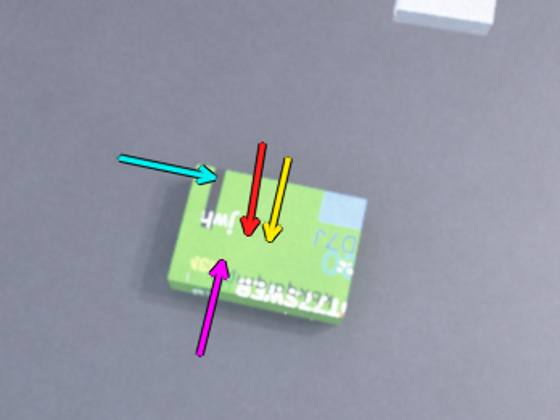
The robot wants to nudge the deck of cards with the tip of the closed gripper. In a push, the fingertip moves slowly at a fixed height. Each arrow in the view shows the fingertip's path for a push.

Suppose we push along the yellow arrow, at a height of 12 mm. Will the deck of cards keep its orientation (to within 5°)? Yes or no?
Yes
